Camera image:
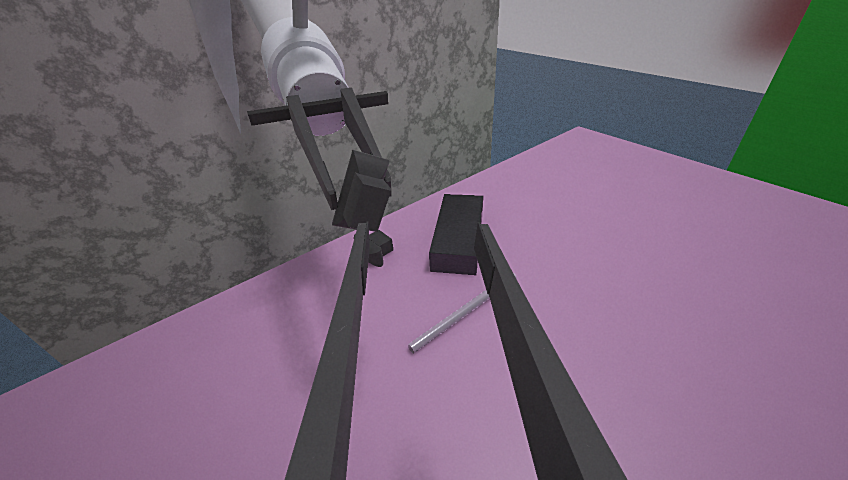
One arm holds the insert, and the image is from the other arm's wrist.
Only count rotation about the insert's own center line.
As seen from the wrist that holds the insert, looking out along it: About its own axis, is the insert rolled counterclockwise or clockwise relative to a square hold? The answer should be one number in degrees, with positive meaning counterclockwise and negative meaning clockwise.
26
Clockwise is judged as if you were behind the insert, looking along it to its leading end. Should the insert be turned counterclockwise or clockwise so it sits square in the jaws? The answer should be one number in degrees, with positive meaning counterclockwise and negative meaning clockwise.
-26
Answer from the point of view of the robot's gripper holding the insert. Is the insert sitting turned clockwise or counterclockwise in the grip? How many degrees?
26 degrees counterclockwise
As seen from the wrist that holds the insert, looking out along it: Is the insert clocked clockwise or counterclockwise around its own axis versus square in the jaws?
counterclockwise
